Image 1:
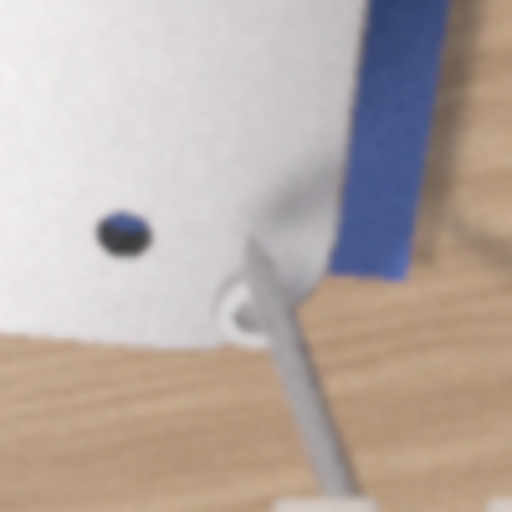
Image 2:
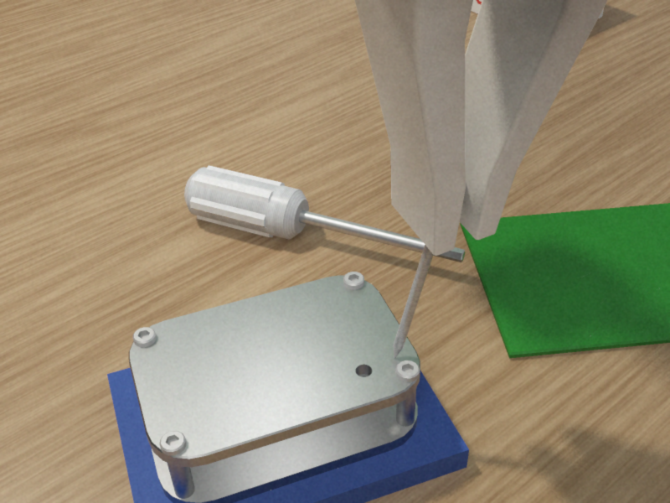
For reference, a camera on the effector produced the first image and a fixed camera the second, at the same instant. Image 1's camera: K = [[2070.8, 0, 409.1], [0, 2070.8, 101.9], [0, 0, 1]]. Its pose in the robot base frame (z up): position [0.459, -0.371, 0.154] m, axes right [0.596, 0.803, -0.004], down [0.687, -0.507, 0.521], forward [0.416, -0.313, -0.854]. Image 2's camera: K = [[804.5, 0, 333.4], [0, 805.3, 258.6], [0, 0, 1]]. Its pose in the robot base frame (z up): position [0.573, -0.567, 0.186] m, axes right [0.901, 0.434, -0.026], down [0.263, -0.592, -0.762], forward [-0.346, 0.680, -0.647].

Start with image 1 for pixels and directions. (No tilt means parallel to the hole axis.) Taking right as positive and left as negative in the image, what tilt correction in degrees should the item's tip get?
15°

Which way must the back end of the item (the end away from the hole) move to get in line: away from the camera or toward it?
Away from the camera

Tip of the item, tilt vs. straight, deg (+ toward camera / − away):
-4°
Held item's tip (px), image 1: (247, 239)
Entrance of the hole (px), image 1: (124, 235)
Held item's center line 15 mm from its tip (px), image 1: (292, 360)
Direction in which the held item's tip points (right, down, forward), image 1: [-0.27, -0.49, 0.83]
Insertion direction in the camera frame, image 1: [0.00, -0.52, 0.85]
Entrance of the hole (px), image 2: (363, 370)
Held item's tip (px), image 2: (394, 357)
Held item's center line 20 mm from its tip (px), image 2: (414, 295)
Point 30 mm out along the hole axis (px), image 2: (363, 283)
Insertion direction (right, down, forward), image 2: [0.03, 0.76, 0.65]
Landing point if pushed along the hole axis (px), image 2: (394, 358)
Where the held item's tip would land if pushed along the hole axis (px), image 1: (248, 237)
